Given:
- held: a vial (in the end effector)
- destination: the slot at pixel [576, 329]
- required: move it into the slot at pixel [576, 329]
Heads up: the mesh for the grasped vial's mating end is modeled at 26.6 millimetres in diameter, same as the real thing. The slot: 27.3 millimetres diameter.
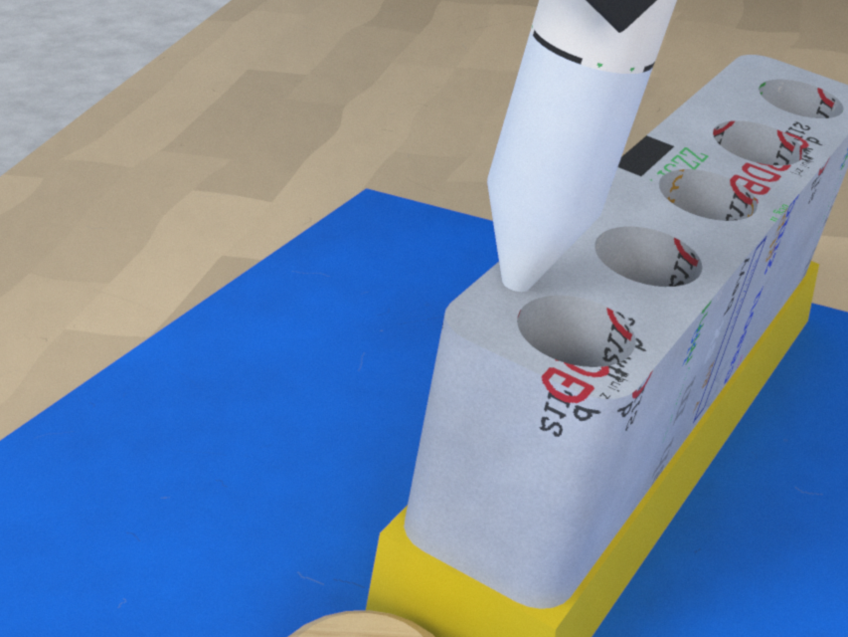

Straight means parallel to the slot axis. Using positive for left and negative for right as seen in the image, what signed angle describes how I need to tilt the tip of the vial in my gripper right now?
-4°
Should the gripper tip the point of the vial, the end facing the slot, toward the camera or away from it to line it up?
Away from it
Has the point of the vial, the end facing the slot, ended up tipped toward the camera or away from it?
Toward the camera
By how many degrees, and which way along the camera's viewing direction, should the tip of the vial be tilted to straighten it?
3° away from the camera
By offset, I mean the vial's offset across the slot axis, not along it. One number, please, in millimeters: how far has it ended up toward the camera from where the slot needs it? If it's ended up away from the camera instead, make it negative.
-12.0 mm
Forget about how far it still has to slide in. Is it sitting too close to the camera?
No
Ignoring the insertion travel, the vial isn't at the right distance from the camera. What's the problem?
It's too far from the camera.
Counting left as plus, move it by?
-16.0 mm
